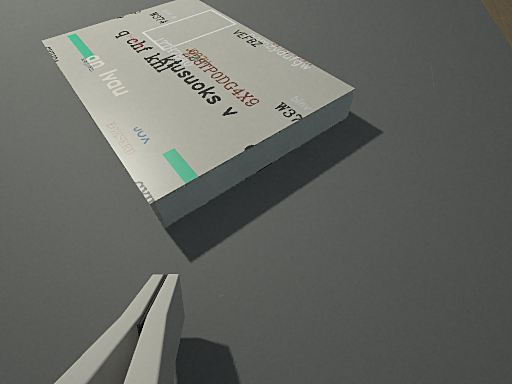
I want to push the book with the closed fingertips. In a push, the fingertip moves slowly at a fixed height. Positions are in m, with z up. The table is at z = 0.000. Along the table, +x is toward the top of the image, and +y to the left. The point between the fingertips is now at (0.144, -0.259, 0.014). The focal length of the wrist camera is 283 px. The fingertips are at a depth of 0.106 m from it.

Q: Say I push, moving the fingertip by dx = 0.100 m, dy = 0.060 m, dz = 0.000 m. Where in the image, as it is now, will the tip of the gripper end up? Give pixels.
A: (100, 126)

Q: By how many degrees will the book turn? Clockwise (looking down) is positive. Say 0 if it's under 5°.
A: 0

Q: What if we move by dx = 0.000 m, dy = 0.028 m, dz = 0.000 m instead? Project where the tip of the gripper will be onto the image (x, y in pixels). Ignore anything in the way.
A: (95, 297)
